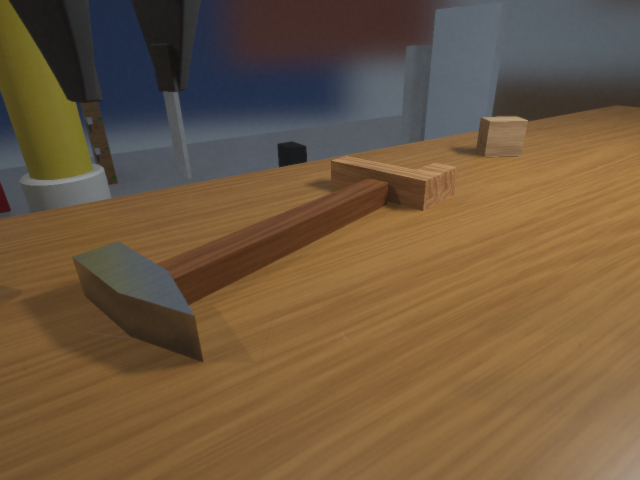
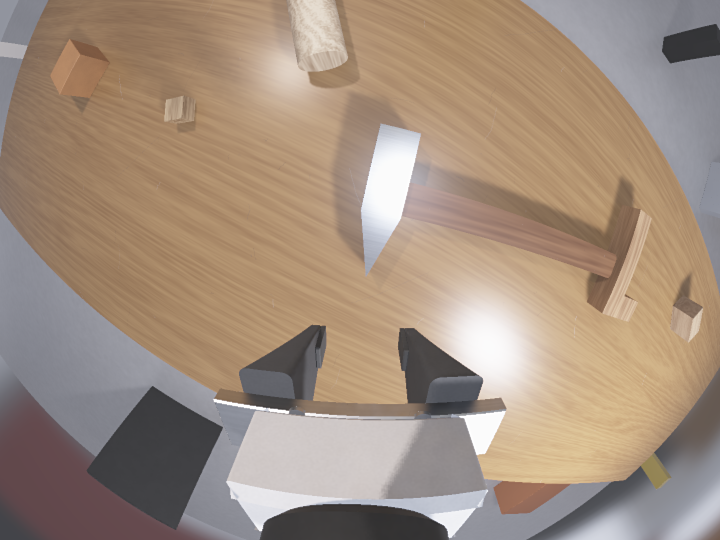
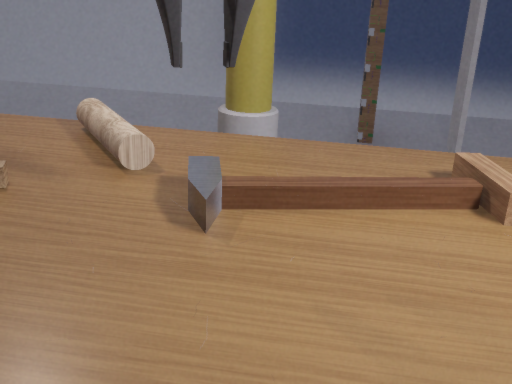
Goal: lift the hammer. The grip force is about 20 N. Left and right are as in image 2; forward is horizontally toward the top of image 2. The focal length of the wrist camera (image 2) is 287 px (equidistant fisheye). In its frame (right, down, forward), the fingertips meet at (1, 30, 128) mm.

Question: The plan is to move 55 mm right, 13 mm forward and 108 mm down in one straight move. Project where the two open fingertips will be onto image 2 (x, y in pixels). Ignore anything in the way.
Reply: (412, 248) and (452, 250)

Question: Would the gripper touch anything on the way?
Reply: No.

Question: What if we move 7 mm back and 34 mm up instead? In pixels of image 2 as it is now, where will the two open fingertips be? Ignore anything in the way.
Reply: (316, 397) and (405, 400)

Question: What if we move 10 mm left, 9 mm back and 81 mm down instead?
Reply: (328, 286) and (373, 287)

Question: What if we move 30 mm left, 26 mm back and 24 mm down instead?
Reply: (283, 349) and (338, 352)

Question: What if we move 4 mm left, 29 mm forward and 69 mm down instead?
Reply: (332, 238) and (383, 239)

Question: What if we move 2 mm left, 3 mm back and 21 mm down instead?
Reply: (327, 318) and (389, 320)

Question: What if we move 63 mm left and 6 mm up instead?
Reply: (200, 333) and (260, 340)

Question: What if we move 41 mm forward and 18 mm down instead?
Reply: (328, 237) and (398, 239)

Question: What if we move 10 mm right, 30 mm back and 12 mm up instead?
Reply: (347, 401) and (416, 401)
